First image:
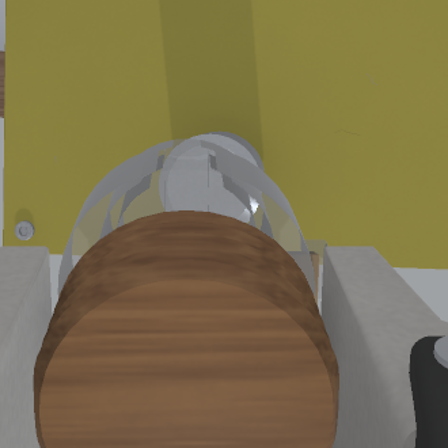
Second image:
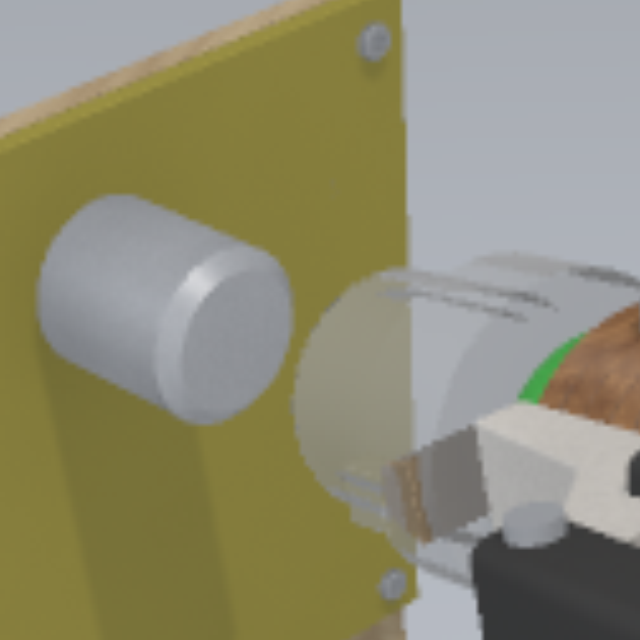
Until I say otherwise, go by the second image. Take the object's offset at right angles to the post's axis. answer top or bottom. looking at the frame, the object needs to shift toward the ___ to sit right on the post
bottom
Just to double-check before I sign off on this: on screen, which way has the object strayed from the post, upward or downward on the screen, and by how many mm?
Upward, 2 mm
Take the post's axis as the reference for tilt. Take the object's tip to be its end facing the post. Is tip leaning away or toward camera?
away
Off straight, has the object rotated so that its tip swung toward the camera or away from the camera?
Away from the camera
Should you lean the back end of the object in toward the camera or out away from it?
away
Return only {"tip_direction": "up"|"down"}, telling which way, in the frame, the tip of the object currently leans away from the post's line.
{"tip_direction": "down"}
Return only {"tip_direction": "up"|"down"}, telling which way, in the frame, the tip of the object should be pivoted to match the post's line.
{"tip_direction": "up"}
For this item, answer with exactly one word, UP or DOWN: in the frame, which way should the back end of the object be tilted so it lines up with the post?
DOWN
